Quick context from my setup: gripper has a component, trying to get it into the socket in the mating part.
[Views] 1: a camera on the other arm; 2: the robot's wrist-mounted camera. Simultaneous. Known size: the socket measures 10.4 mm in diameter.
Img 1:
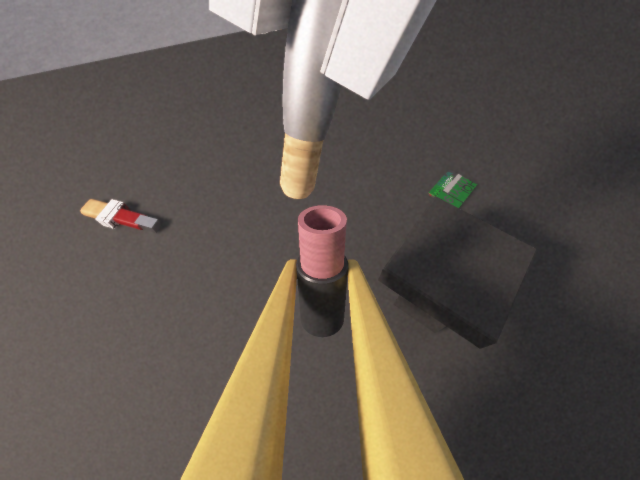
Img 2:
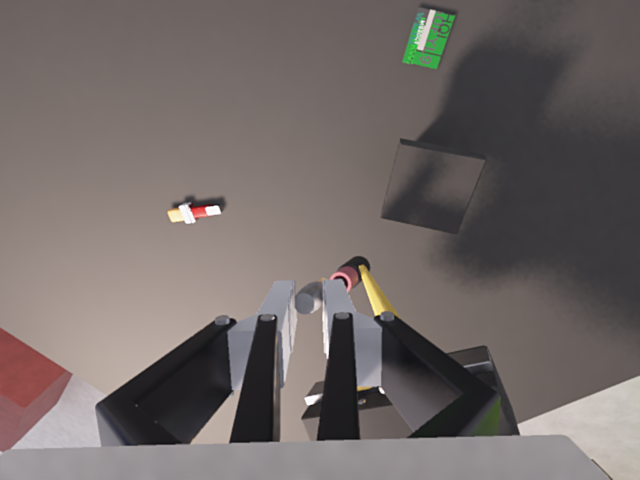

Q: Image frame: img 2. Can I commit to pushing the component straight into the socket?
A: Not yet. Tilt the component's back end 9° left and 6° down in the image, pivoting on its tip. Shift the component 8 mm right. Then push it straight in.
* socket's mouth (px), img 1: x=322, y=218
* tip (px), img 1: x=296, y=192
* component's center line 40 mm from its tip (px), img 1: x=323, y=10
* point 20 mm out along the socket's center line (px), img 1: x=322, y=150
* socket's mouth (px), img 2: x=340, y=283
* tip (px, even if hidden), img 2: x=324, y=285
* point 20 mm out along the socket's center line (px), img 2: x=329, y=293
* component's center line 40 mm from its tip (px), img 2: x=307, y=300
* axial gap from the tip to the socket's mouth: 7 mm
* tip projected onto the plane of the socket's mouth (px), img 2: x=328, y=282
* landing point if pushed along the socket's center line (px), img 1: x=297, y=212

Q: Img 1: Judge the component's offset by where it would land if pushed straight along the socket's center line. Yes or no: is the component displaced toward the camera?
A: No

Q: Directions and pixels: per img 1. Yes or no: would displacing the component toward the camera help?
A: Yes

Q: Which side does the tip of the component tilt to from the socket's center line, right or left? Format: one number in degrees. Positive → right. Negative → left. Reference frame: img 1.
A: -11

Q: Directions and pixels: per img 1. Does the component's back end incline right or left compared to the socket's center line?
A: right
